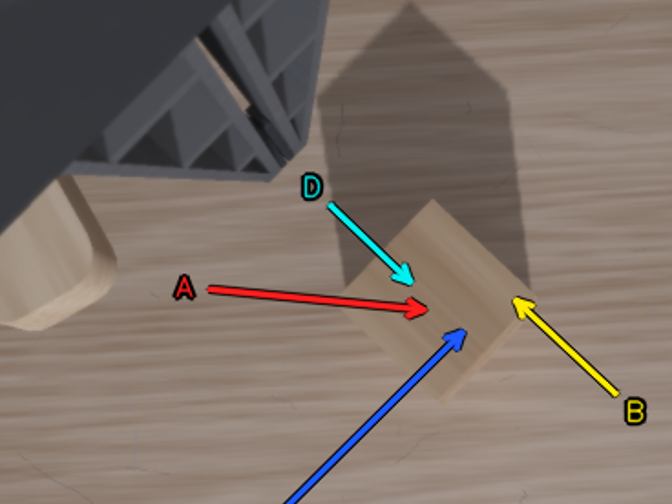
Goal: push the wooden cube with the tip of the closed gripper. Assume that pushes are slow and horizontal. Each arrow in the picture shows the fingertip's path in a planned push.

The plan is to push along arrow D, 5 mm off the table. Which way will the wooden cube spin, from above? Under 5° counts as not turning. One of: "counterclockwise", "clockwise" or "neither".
neither
